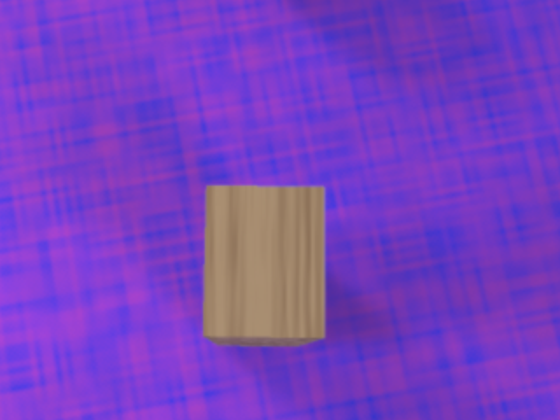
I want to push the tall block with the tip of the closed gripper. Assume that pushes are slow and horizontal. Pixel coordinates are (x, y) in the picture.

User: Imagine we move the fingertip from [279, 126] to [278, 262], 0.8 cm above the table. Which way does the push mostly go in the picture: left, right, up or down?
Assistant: down

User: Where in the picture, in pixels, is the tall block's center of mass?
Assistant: [260, 282]

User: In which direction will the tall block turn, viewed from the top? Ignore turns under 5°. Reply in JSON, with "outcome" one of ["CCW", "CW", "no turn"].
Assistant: {"outcome": "CW"}
